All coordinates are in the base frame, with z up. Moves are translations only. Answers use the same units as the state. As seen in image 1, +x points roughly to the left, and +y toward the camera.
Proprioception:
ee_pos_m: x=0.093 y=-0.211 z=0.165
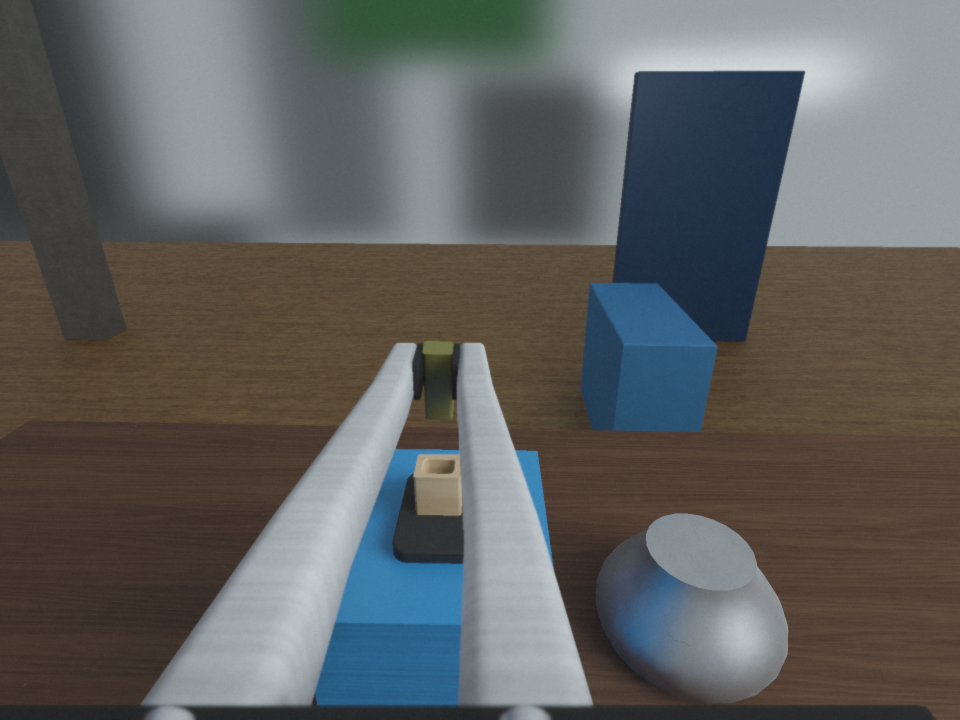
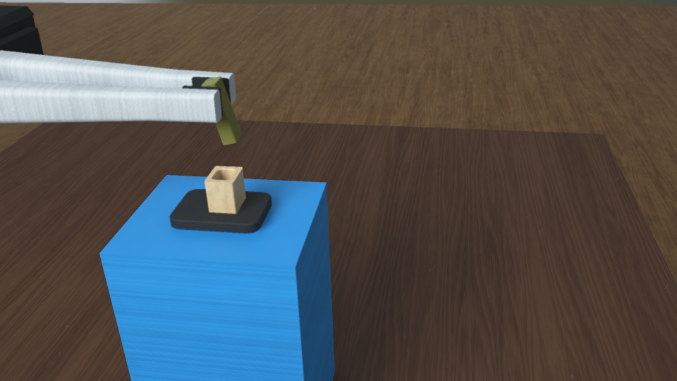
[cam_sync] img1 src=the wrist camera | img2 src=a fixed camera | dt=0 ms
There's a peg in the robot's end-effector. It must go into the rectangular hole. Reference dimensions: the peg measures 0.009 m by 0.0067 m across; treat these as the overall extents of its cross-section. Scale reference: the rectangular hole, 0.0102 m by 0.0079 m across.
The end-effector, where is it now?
x=0.093 y=-0.211 z=0.165
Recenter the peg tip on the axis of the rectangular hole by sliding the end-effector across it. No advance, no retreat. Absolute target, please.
x=0.094 y=-0.205 z=0.165
